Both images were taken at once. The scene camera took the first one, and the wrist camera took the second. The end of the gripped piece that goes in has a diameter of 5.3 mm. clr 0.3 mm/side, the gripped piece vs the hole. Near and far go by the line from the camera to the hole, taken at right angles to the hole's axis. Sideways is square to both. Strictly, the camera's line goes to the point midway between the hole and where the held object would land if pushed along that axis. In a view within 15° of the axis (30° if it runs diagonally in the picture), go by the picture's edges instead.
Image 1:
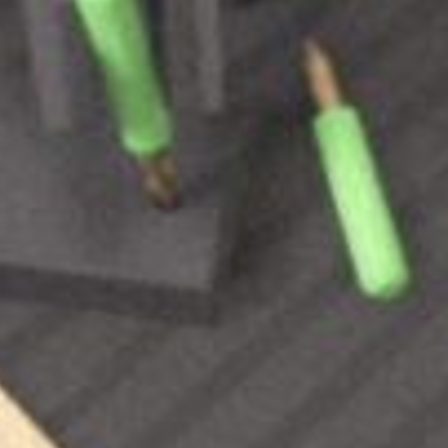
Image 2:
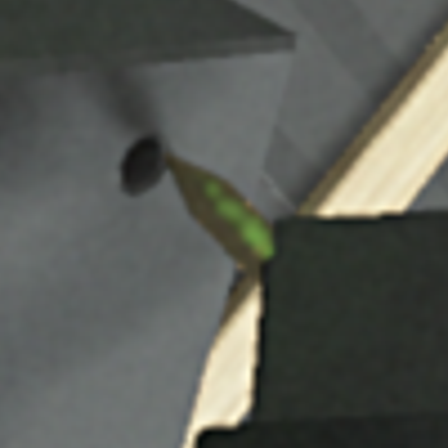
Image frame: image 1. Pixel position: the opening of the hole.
(169, 197)

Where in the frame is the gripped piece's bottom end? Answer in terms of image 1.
(170, 207)

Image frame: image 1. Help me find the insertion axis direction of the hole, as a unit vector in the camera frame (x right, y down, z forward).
[0.00, 0.55, 0.83]

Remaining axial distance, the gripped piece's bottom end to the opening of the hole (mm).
0.2 mm

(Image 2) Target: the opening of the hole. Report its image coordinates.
(144, 164)

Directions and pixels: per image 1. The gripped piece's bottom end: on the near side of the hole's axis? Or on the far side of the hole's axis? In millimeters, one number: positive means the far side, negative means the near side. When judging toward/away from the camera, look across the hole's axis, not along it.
-2.7

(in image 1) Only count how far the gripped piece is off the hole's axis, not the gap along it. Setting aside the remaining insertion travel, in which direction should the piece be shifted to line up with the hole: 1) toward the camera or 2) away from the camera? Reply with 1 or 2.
2

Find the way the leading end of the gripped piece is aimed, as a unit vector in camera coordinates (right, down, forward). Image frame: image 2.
[-0.64, -0.56, 0.53]

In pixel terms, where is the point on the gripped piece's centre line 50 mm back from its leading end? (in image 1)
(118, 38)

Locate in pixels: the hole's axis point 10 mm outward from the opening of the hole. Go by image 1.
(165, 169)

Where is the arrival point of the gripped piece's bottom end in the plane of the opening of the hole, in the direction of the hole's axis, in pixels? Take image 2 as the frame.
(164, 153)

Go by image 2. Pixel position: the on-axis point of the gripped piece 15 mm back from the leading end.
(250, 239)

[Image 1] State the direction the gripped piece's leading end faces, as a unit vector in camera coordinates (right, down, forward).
[0.14, 0.63, 0.77]

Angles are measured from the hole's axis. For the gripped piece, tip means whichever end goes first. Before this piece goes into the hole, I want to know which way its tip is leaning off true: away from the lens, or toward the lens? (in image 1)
Toward the lens

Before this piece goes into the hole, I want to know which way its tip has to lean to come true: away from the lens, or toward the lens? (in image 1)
Away from the lens

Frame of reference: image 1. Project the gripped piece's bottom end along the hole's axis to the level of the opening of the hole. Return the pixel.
(170, 208)

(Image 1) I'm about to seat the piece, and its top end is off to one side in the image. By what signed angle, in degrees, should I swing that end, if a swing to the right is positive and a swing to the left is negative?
7°

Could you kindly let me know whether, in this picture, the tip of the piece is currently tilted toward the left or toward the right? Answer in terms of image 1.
The tip is tilted toward the right.

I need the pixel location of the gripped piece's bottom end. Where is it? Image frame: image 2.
(165, 154)
